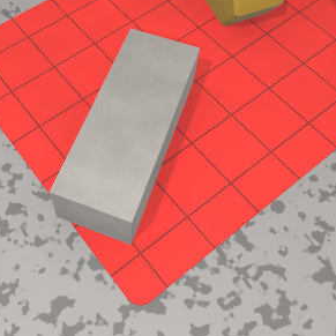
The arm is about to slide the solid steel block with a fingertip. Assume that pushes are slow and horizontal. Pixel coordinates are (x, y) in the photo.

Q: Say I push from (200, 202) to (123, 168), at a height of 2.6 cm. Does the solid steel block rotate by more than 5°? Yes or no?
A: Yes
